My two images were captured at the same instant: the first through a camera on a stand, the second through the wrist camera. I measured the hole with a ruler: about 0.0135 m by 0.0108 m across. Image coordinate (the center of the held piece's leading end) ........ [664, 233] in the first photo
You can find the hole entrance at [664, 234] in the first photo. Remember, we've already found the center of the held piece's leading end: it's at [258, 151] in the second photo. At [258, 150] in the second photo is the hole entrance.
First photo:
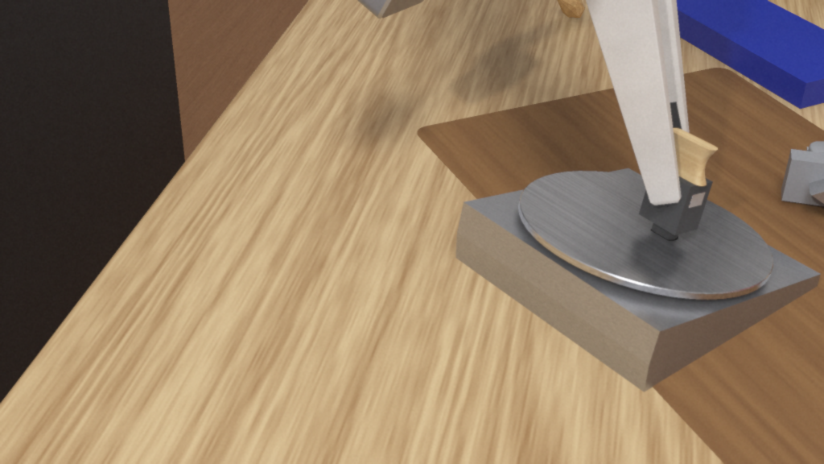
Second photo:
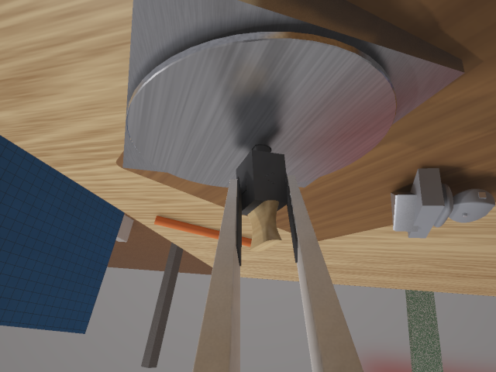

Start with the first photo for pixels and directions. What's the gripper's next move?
It's lined up and straight, so slide it straight in.
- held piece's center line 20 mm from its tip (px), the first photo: [675, 196]
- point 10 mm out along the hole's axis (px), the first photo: [670, 215]
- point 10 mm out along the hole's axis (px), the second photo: [259, 168]
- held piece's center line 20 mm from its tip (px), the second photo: [260, 186]
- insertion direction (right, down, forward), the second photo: [-0.05, -0.92, 0.38]
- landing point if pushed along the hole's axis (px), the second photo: [258, 150]
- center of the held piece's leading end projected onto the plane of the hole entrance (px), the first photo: [664, 234]
